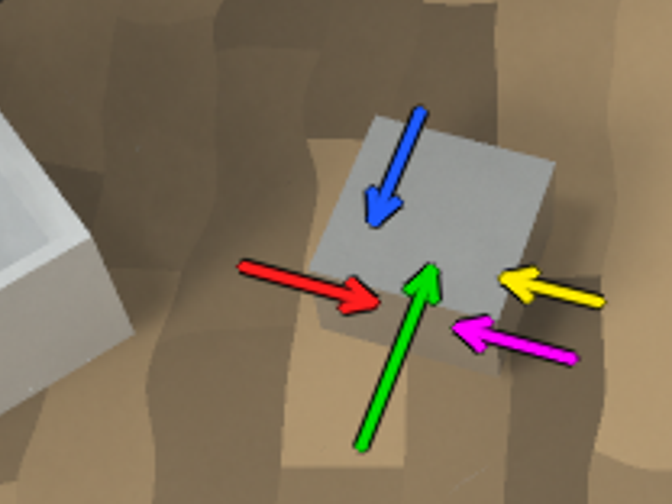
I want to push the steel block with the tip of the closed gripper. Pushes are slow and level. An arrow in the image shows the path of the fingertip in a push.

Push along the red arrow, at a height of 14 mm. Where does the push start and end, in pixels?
From [243, 266] to [372, 302]

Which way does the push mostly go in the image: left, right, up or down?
right

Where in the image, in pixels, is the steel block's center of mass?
[436, 246]

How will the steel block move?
It slides, and turns counterclockwise by about 35° (seen from above).
